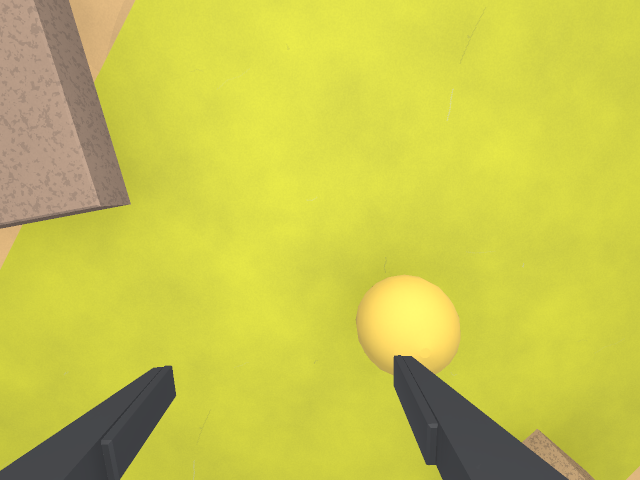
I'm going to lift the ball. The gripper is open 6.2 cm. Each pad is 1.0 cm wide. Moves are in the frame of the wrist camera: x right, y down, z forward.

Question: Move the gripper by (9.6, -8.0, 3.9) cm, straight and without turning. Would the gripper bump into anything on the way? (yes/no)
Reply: no

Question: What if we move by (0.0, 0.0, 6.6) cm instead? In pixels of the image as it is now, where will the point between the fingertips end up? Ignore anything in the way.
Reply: (300, 313)

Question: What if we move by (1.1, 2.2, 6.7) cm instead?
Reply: (322, 354)

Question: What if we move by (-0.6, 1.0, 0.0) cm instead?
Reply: (263, 410)

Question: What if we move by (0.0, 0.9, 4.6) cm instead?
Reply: (297, 344)

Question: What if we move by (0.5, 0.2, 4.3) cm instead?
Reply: (307, 332)

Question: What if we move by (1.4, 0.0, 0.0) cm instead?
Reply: (335, 374)

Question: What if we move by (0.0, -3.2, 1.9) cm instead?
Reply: (291, 258)
